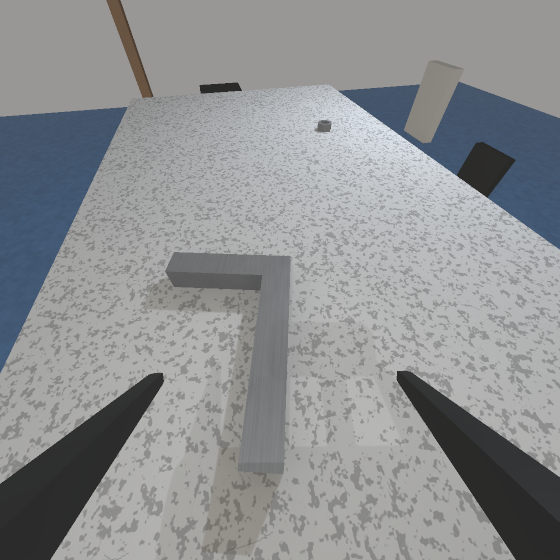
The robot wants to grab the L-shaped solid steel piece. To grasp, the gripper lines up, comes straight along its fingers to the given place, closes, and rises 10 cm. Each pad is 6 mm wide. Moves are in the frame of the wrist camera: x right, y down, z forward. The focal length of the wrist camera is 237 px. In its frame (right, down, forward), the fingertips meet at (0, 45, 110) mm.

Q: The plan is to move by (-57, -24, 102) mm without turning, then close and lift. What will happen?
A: A finger hits the L-shaped solid steel piece on the way in.
